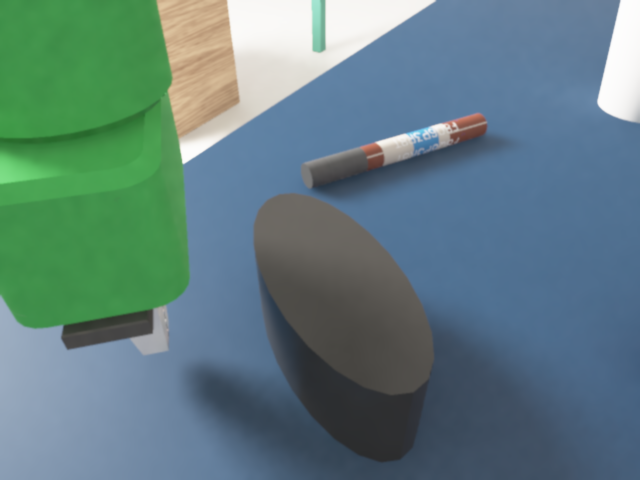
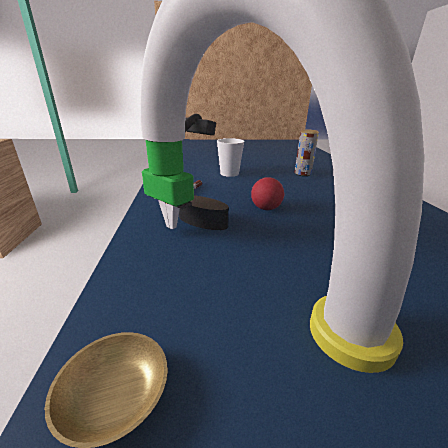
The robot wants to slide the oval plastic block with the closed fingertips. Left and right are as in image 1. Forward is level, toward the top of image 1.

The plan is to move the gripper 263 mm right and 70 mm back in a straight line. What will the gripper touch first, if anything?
The oval plastic block
